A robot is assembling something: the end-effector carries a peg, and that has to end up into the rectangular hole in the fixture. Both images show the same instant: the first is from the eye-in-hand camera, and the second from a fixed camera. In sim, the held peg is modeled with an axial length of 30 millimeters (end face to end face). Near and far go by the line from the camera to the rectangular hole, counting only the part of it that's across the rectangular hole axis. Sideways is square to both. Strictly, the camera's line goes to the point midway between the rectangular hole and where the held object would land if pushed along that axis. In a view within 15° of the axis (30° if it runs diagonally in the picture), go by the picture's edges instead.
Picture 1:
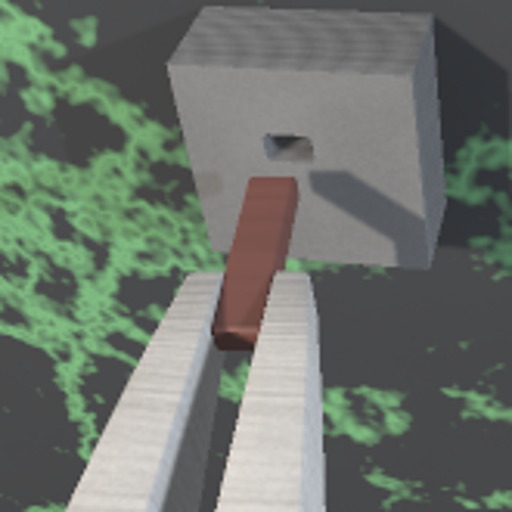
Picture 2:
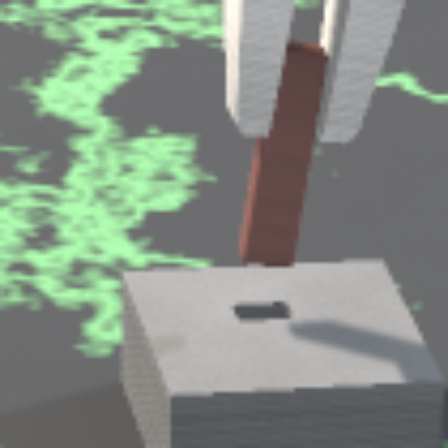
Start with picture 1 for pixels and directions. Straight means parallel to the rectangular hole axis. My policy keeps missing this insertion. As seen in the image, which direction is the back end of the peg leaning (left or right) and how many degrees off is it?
Right, 6.6 degrees

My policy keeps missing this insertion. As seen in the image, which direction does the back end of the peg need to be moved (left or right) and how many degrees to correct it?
Left, 6.6 degrees

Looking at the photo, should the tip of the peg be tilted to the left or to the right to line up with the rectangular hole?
To the right.
